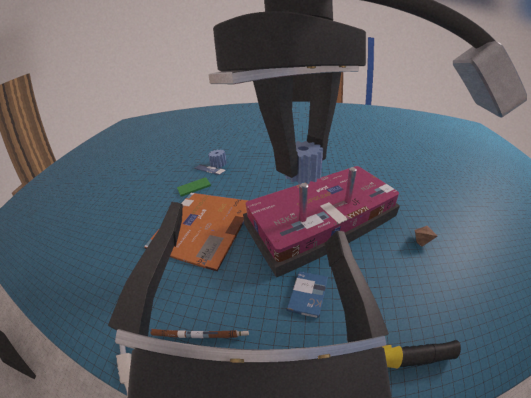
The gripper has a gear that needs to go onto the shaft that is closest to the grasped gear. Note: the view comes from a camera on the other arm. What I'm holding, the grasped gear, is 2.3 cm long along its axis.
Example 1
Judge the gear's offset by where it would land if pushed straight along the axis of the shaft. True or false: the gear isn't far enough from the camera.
True
